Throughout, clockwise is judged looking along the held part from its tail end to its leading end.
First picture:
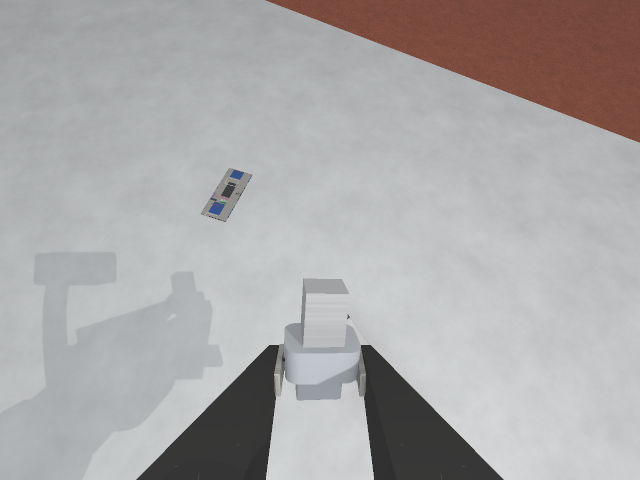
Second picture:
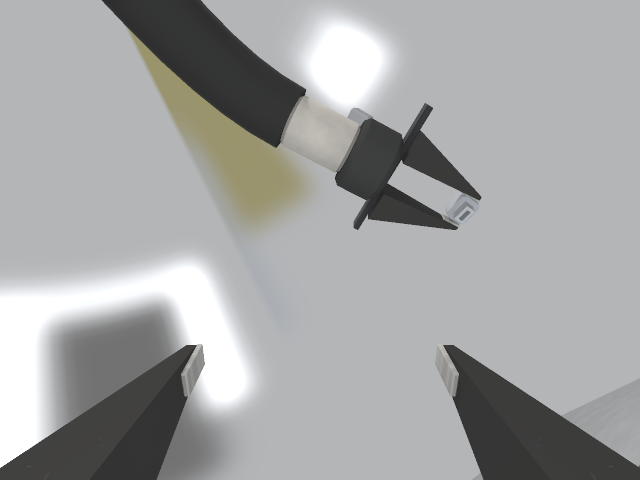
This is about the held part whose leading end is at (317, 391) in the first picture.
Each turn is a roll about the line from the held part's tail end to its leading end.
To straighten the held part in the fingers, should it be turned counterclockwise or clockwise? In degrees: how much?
clockwise, 7 deg
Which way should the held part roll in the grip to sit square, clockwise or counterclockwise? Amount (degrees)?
clockwise, 7 deg
